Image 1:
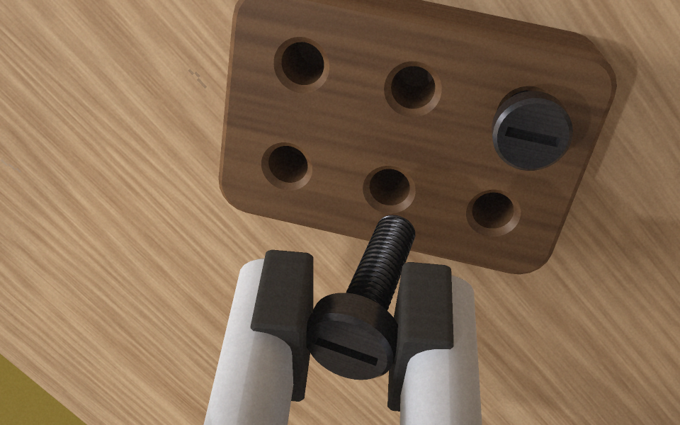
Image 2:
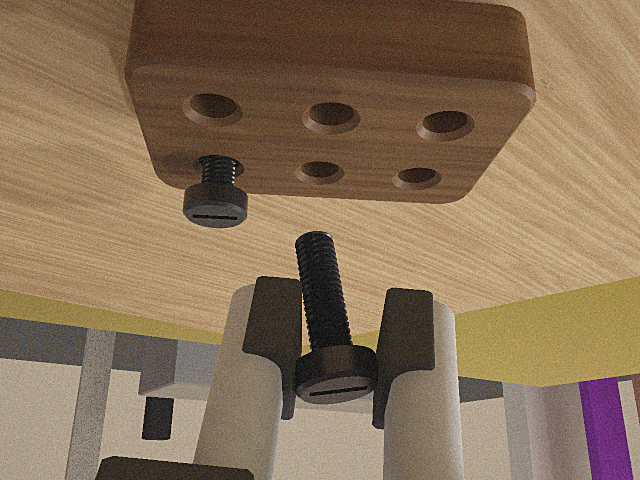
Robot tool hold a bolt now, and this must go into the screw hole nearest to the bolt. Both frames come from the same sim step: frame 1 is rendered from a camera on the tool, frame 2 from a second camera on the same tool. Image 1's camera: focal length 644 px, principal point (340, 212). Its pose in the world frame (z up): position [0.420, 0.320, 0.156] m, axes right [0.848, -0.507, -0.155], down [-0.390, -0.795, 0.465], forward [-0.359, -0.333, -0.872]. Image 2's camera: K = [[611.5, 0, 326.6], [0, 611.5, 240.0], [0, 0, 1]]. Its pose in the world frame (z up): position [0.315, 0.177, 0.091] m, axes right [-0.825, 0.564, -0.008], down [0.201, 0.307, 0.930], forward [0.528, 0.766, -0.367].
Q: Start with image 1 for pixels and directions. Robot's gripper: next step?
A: Tilt the bolt's back end 9° right and 11° closer to the camera, pivoting on its tip. Move the bolt 3.1 mm left and 4.6 mm farther from the camera. Then guide it straight in.
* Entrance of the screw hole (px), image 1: (389, 190)
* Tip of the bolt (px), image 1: (396, 229)
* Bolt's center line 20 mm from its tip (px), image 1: (366, 301)
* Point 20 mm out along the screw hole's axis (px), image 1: (380, 232)
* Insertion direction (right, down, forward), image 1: [0.16, -0.46, 0.87]
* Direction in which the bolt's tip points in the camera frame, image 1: [0.32, -0.59, 0.74]
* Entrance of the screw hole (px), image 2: (331, 119)
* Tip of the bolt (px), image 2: (313, 240)
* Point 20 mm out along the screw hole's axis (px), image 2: (330, 205)
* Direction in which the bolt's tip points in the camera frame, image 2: [-0.15, -0.84, 0.53]
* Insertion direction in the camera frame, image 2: [0.01, -0.93, 0.37]
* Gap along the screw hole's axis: 25.9 mm
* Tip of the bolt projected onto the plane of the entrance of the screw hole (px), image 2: (315, 130)
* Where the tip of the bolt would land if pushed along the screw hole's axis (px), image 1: (405, 174)
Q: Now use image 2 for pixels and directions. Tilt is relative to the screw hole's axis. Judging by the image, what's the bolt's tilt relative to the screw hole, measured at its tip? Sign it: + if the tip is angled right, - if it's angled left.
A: -9°
